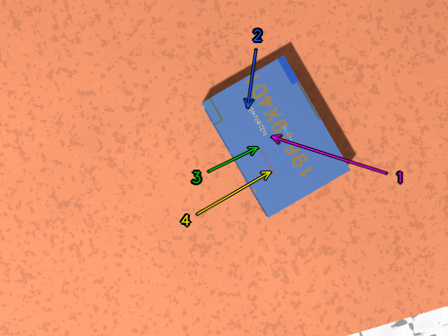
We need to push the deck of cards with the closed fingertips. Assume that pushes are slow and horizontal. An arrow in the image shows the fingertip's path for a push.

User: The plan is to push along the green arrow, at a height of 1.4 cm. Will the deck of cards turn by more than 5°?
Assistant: No.
